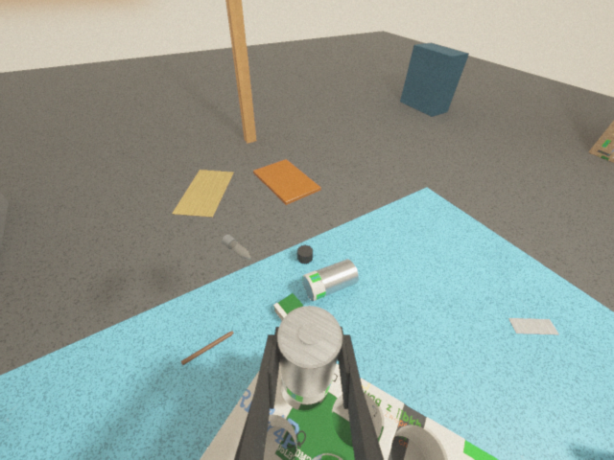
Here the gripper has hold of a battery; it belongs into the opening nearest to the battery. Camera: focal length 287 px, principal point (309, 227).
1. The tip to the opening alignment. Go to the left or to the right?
left
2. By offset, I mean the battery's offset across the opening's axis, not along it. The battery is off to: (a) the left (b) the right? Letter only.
b
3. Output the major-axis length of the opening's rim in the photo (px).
51 px
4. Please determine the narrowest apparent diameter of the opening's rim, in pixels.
46 px
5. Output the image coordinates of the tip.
(306, 375)
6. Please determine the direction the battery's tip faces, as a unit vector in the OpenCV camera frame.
[-0.03, 0.71, 0.70]
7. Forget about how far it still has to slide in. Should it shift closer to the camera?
No
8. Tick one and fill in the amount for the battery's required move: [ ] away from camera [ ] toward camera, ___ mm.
Away from camera, 3 mm
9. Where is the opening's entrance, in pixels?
(303, 383)
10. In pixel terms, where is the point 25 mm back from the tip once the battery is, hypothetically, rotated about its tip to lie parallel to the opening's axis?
(308, 361)
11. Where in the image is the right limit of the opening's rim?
(327, 384)
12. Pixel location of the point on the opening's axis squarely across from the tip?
(304, 371)
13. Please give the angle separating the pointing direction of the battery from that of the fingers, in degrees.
64 deg
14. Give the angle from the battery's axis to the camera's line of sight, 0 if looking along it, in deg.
18 deg
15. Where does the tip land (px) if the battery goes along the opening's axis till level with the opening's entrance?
(306, 387)
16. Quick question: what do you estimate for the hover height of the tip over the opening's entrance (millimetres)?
23 mm
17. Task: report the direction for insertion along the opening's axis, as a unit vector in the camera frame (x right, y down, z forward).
[-0.03, 0.71, 0.70]
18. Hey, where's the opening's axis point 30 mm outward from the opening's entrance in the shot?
(304, 367)
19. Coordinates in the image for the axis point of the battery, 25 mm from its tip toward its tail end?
(308, 361)
